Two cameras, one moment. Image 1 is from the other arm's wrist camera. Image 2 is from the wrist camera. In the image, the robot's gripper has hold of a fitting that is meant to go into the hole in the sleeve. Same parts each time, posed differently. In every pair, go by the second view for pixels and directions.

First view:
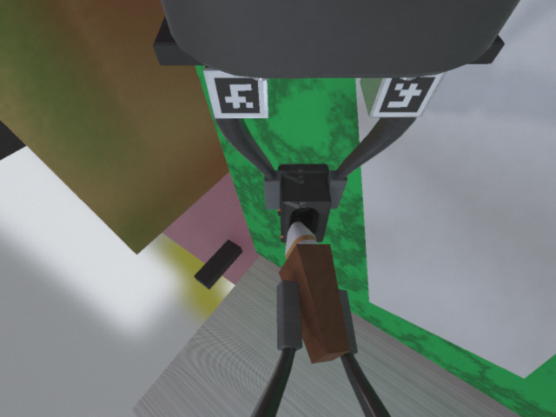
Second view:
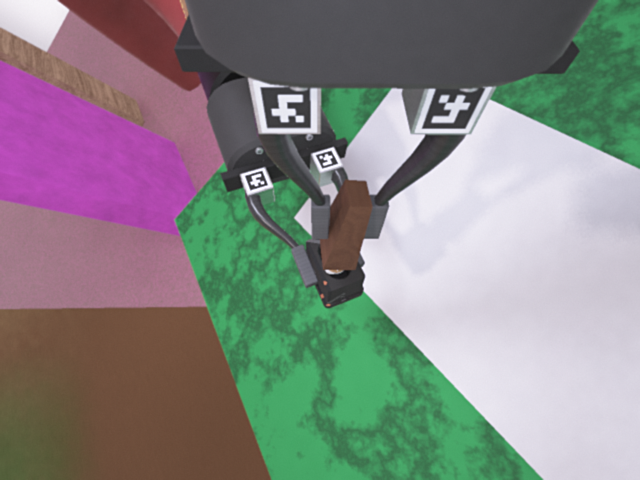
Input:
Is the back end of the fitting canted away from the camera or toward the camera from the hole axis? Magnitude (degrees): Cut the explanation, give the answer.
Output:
5° away
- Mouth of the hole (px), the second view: [334, 258]

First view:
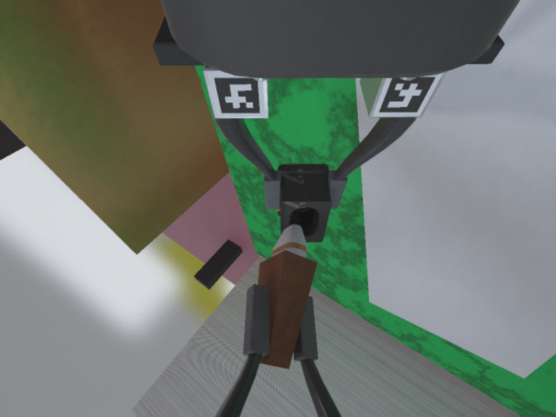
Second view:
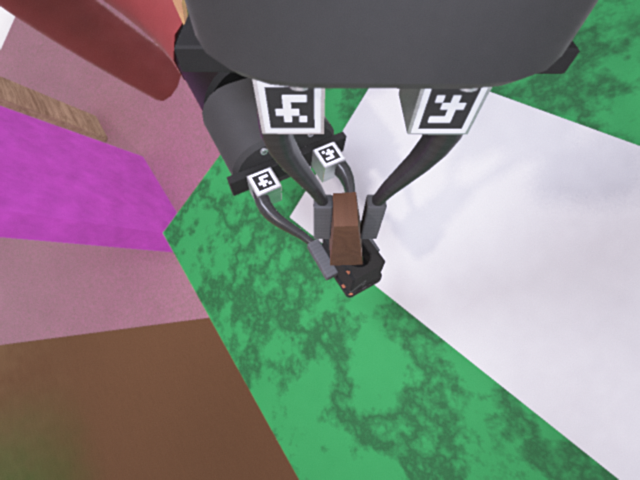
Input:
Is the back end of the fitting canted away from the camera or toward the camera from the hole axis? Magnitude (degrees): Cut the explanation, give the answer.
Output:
14° toward
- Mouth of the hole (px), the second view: [353, 248]
